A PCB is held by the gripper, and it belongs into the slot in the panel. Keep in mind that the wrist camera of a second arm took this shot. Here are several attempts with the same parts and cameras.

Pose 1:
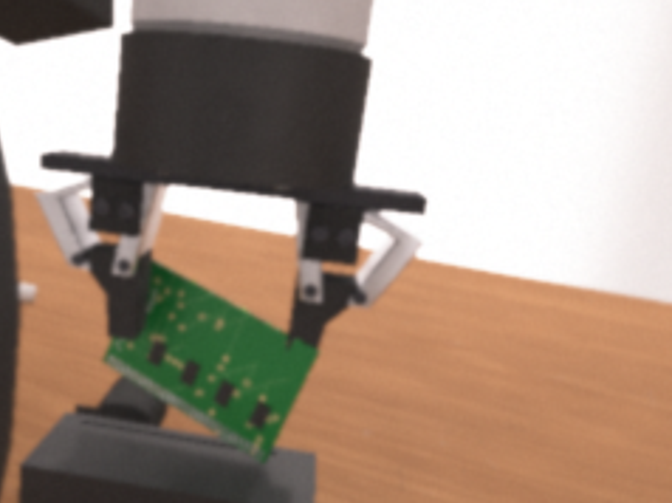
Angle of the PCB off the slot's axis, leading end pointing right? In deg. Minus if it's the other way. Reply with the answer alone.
-17
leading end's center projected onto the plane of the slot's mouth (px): (177, 437)

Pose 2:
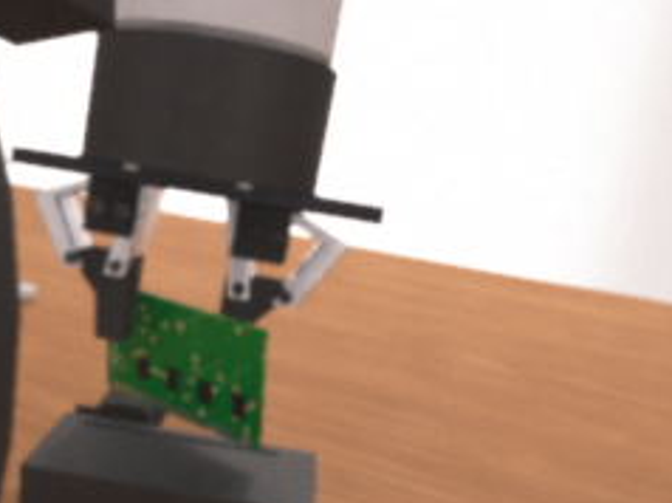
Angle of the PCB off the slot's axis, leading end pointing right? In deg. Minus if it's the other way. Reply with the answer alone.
5
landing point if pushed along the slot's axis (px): (177, 433)

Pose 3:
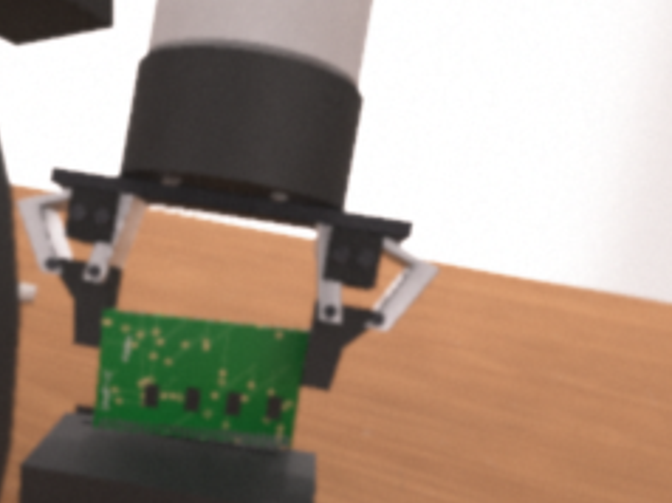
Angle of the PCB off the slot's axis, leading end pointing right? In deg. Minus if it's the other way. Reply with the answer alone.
-1
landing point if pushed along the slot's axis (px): (192, 440)

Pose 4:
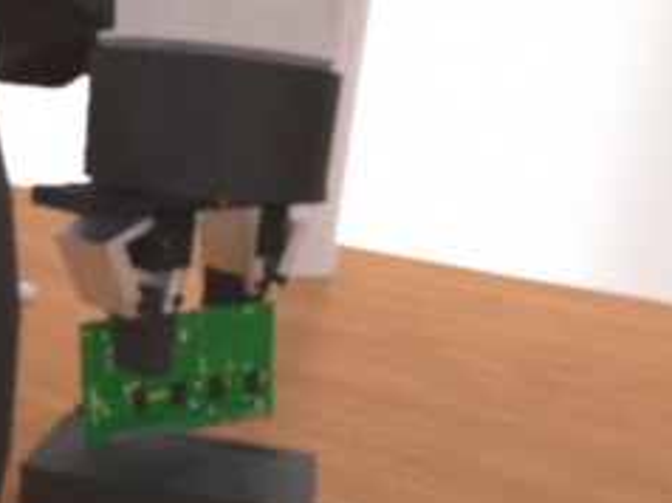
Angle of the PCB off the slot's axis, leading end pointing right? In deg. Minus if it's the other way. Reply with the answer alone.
6
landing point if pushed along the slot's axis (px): (180, 441)

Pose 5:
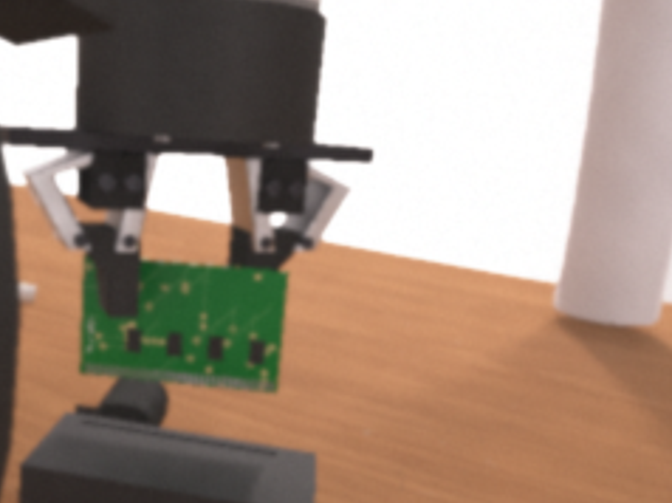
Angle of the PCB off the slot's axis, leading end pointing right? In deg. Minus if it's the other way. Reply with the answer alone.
2
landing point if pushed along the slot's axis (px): (172, 432)
